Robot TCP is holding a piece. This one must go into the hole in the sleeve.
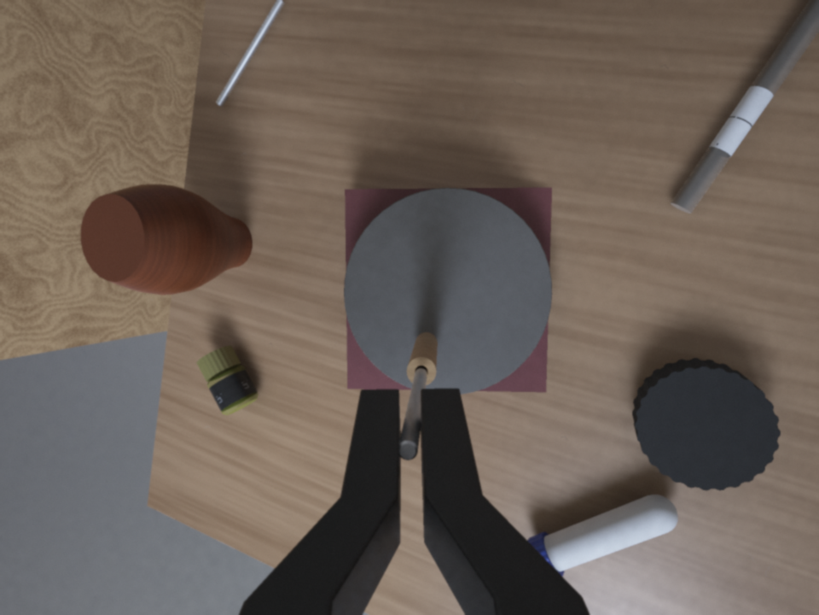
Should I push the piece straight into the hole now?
Yes. It's lined up and straight, so slide it straight in.
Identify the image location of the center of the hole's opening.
[421, 371]
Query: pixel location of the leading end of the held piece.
[421, 374]
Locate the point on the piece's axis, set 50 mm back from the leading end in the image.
[411, 426]
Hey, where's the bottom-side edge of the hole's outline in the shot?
[421, 378]
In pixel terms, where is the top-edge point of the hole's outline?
[421, 365]
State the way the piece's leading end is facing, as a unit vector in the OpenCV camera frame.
[0.06, -0.10, 0.99]
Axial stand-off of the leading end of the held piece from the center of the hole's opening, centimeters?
Hard to tell from nearly end-on: about 0 to 1.6 cm. A side view would help.
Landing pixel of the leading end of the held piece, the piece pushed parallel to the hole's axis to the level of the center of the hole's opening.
[421, 371]
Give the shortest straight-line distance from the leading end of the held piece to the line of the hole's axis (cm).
0.0 cm
